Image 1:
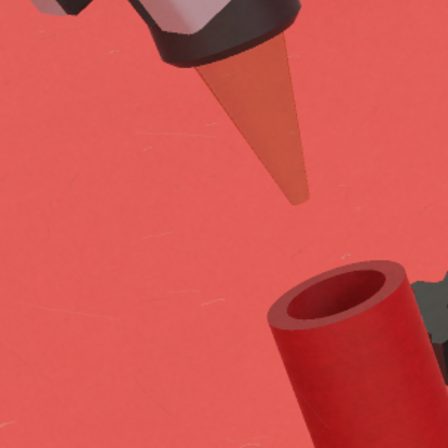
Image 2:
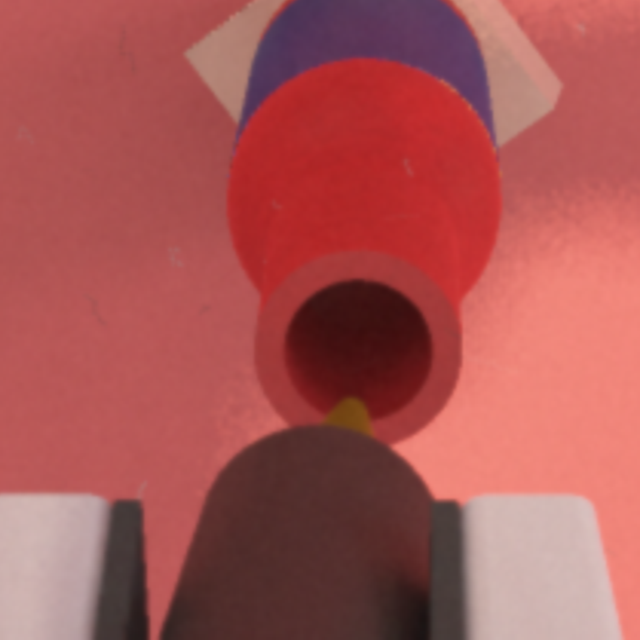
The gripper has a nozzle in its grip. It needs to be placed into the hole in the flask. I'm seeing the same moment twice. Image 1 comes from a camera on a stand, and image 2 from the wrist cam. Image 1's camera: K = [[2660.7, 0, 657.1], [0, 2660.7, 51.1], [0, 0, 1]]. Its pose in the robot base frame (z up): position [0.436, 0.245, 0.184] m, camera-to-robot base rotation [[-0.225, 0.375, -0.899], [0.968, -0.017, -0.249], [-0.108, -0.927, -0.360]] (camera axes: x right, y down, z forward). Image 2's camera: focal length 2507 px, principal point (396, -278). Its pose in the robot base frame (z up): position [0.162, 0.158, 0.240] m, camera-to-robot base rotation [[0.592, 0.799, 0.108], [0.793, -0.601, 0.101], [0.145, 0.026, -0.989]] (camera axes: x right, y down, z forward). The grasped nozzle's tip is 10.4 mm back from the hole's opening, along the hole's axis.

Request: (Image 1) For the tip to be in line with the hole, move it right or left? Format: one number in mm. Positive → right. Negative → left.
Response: 0.2
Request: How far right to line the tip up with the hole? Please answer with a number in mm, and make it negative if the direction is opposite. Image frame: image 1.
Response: 0.2
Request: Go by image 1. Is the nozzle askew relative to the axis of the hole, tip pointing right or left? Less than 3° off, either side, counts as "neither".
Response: neither
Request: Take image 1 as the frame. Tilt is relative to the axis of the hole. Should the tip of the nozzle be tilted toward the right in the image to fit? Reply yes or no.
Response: no
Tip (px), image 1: (300, 201)
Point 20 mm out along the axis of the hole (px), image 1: (270, 113)
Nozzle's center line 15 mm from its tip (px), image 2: (327, 516)
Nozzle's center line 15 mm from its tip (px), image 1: (244, 63)
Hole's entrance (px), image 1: (336, 294)
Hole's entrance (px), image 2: (358, 351)
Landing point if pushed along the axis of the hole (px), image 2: (353, 351)
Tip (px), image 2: (351, 412)
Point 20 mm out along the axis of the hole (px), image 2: (353, 476)
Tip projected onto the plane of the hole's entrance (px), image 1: (334, 294)
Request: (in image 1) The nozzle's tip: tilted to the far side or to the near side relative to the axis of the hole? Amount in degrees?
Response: 3.8° to the near side
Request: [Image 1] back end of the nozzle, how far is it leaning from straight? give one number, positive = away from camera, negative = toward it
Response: +3.8°
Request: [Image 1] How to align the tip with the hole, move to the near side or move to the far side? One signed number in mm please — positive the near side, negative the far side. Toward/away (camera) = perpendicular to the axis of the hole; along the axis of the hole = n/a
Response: 0.3
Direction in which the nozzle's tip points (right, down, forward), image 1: [0.33, 0.91, 0.25]
